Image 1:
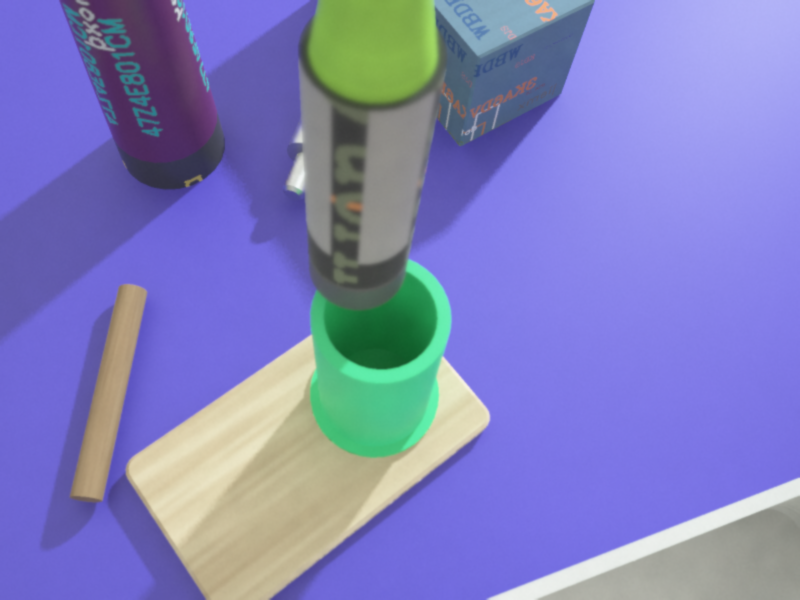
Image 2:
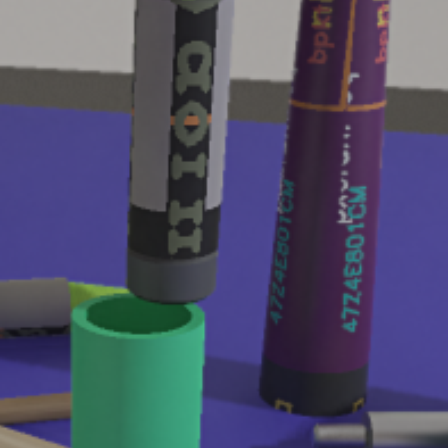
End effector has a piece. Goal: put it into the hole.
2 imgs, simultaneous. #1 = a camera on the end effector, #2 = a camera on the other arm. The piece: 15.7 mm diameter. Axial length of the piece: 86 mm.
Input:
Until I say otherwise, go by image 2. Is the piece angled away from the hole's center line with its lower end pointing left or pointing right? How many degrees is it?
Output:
left, 1°
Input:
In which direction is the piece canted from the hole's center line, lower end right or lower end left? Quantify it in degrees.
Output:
left, 1°
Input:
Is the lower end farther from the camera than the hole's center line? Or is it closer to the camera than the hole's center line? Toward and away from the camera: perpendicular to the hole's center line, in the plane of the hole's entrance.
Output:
farther
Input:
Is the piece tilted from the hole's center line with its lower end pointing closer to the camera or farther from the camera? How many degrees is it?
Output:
farther, 1°
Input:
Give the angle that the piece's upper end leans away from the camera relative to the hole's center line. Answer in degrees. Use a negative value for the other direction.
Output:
-1
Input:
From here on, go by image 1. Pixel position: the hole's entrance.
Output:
(380, 316)
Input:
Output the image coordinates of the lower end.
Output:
(357, 268)
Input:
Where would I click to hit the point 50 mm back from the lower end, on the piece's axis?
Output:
(373, 53)
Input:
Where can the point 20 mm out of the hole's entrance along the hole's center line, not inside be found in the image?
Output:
(385, 258)
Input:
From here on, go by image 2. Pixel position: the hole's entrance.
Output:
(138, 314)
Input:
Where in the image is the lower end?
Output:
(170, 290)
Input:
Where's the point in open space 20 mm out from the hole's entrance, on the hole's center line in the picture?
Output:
(140, 201)
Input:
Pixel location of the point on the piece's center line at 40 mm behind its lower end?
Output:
(181, 59)
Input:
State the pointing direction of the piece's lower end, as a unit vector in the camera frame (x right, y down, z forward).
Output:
[0.01, 0.92, 0.39]
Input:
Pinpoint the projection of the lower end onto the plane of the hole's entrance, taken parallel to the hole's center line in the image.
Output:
(169, 302)
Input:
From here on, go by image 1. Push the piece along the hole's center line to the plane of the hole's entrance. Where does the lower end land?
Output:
(357, 274)
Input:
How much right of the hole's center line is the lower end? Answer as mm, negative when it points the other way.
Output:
-4
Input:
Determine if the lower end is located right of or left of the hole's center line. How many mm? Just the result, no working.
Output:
left, 4 mm
